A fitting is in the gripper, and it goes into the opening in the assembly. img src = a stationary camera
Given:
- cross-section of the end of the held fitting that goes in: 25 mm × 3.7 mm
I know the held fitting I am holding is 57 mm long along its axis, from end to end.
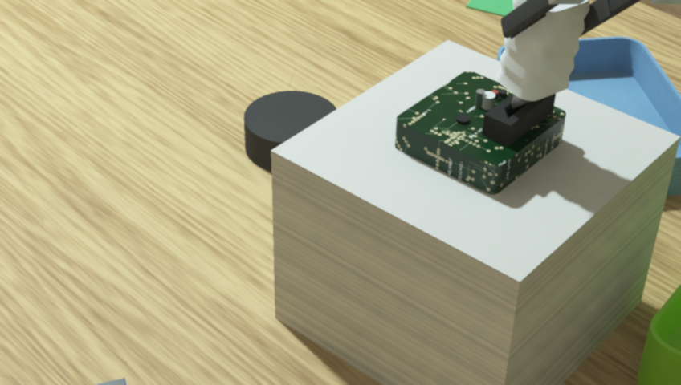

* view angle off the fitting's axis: 56.8°
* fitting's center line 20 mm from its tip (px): (536, 64)

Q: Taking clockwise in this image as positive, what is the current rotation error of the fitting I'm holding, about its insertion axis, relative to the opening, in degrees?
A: +13.6°
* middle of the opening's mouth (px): (520, 102)
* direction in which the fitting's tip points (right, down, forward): [-0.09, 0.77, 0.63]

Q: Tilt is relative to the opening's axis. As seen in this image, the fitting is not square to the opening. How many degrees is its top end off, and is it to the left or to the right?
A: 4.7 degrees, to the right

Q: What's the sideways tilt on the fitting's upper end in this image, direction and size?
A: Right, 4.7°
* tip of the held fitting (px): (528, 99)
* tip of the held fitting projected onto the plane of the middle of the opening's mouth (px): (527, 101)
